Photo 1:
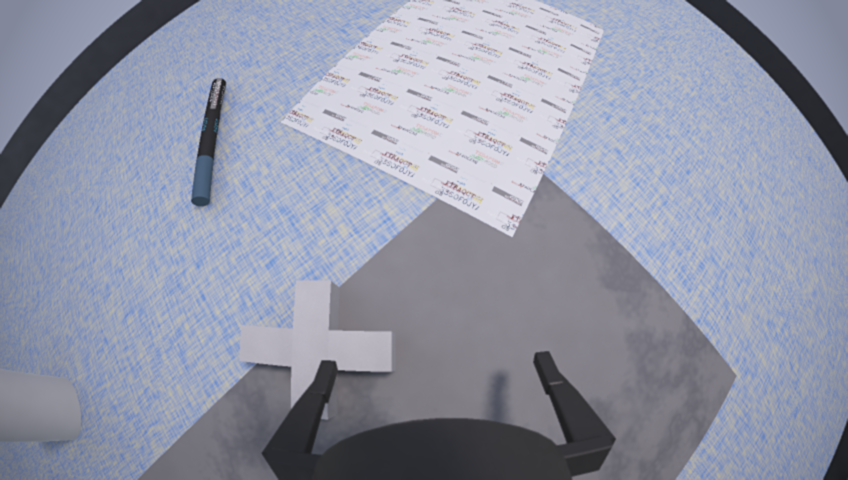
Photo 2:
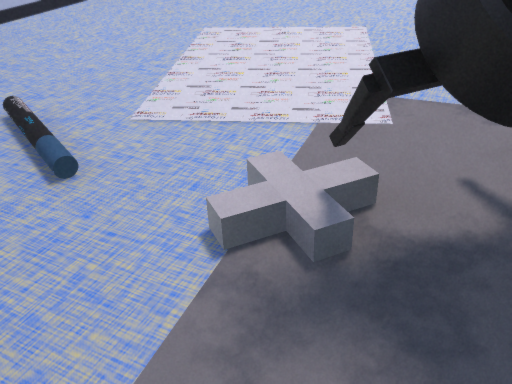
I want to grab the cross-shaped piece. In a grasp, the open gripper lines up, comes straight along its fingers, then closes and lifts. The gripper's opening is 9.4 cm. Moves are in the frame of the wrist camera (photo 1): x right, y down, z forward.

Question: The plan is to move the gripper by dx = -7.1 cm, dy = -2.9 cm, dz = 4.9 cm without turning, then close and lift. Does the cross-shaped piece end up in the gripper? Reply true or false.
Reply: true

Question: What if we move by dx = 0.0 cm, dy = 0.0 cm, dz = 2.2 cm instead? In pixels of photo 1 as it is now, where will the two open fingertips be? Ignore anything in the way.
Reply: [347, 351] and [521, 344]

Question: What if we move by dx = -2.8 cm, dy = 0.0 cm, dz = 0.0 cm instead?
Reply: [283, 361] and [475, 360]

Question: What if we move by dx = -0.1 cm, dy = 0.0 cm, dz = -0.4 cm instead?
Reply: [332, 368] and [533, 360]
